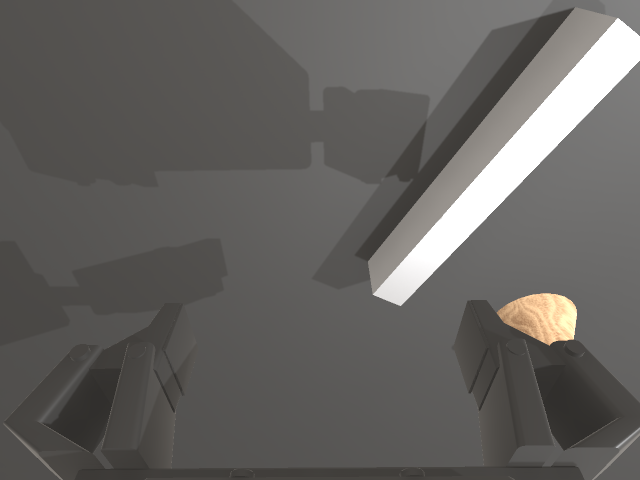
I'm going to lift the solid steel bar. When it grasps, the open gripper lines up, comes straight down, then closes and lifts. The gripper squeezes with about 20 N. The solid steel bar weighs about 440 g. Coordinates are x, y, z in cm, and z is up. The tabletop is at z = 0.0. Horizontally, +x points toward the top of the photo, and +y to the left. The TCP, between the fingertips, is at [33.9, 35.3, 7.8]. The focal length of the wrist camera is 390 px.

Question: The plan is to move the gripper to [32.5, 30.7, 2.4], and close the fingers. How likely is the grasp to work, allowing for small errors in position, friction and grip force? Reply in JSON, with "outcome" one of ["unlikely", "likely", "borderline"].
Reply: {"outcome": "borderline"}
